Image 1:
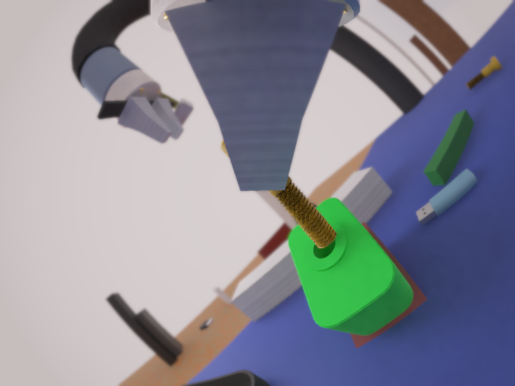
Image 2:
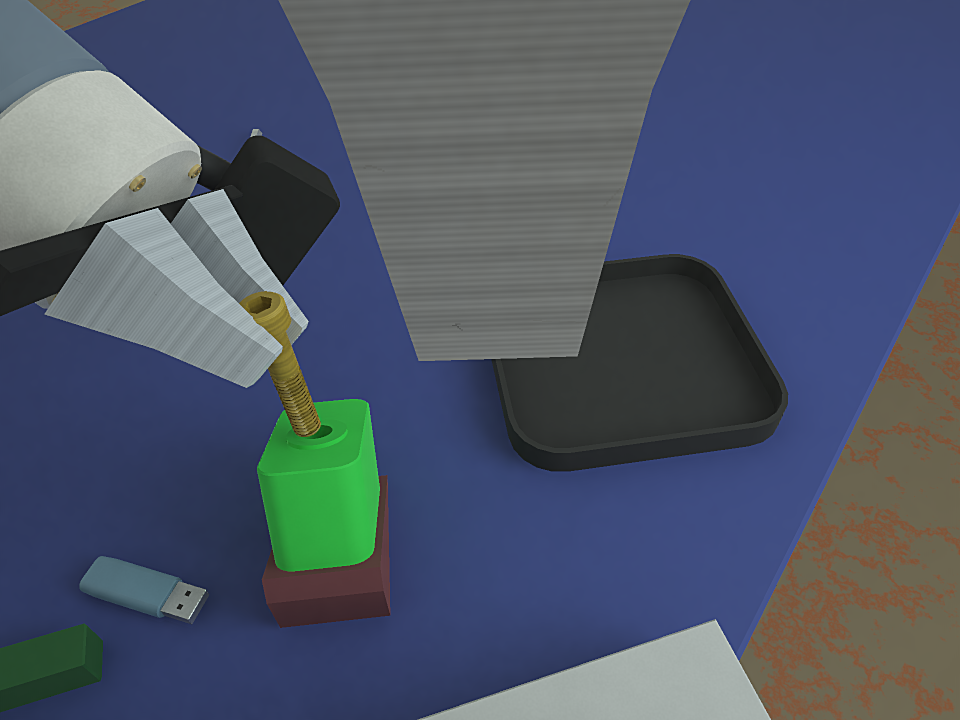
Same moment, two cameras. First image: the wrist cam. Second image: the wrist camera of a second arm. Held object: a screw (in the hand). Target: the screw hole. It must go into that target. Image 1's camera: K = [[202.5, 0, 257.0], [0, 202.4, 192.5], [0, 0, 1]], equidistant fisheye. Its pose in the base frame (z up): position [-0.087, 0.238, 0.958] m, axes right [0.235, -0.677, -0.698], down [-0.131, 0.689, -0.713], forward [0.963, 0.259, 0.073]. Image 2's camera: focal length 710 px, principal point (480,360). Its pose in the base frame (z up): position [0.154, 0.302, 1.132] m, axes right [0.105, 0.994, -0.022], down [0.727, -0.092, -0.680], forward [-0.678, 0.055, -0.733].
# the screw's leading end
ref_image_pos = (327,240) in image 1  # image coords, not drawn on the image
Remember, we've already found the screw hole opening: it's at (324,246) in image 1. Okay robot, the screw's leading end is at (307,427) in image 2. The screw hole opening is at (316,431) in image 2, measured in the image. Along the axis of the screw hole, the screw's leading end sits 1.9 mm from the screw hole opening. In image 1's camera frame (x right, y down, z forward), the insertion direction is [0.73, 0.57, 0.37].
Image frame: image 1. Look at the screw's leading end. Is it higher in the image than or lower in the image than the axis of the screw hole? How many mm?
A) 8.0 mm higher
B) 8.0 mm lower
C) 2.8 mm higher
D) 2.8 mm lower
C

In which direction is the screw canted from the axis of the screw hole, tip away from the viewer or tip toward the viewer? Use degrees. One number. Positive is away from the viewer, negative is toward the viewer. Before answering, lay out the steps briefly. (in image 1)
If it were straight, the screw would be seen about 44° from end-on
It's seen about 66° from end-on
Its rear end leans 66 - 44 = 22° away from the viewer, so its tip points toward the viewer
=> -22

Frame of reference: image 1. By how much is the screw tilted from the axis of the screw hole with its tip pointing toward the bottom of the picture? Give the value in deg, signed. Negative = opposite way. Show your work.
Tip at (327,240)
20 mm back along its center line: (296,204)
If it were straight, that would be at (297,215)
The difference has a component of 9.1 px toward the top of the picture
At about 2.7 px/mm, that's 9.1 / 2.7 = 3.4 mm
Its rear end leans asin(3.4 / 20) = 10° that way, so its tip points toward the bottom of the picture
=> 10

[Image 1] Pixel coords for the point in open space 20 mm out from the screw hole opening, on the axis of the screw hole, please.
(294,222)

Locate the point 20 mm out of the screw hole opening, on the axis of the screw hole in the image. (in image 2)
(308,380)

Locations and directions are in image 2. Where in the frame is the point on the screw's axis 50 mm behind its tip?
(265,321)

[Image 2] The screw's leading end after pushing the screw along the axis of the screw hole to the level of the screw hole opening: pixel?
(308,432)

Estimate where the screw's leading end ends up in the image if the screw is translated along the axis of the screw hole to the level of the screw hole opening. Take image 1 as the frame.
(329,242)

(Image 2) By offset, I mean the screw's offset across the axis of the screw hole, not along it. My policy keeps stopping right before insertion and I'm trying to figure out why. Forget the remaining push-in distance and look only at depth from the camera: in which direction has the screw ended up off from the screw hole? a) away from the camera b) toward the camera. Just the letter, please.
a

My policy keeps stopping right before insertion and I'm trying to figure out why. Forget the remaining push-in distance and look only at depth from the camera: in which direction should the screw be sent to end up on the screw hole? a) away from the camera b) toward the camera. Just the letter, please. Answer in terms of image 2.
b

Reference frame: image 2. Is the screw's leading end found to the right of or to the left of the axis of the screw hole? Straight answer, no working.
Left
